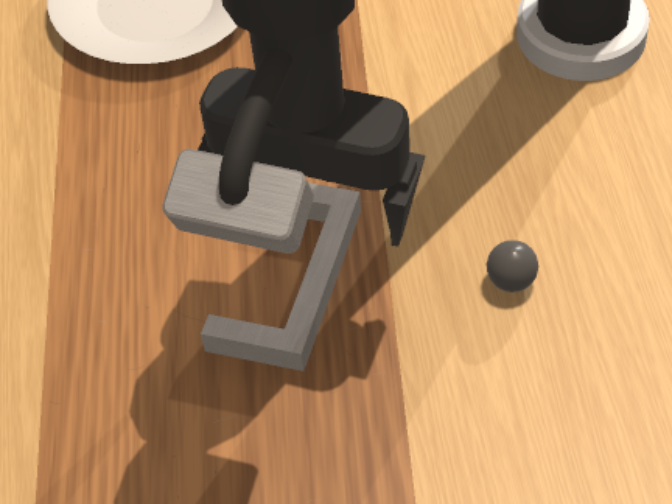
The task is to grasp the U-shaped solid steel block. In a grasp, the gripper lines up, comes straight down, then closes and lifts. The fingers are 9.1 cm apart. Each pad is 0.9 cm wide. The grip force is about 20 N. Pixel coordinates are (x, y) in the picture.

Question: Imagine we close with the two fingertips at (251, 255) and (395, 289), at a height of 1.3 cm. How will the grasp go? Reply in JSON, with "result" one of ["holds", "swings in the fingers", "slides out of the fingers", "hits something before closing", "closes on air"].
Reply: {"result": "holds"}
